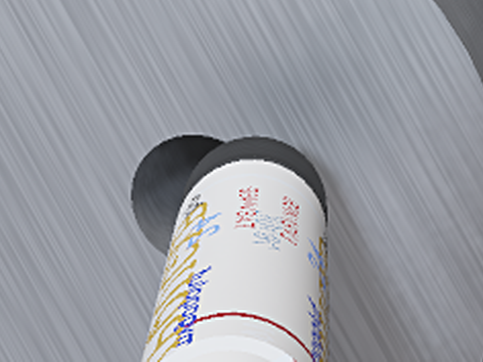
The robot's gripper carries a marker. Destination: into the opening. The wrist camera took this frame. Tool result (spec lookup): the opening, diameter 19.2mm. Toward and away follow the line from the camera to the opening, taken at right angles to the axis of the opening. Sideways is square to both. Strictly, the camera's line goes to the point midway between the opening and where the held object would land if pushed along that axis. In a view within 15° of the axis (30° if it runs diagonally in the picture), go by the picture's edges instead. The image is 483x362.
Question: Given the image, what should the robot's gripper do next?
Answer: Swing the marker's back end 5° left and 11° away from the camera, pivoting on its leading end. Shift the marker 7.2 mm left and 10.9 mm away from the camera. Then slide it straight in.
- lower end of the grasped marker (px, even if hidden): (254, 207)
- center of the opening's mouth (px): (198, 200)
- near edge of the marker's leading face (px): (279, 146)
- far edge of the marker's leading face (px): (229, 268)
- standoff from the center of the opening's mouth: 13.2 mm
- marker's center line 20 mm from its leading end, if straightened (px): (218, 302)
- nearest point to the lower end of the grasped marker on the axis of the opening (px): (172, 255)
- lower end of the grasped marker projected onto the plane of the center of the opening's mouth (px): (274, 155)
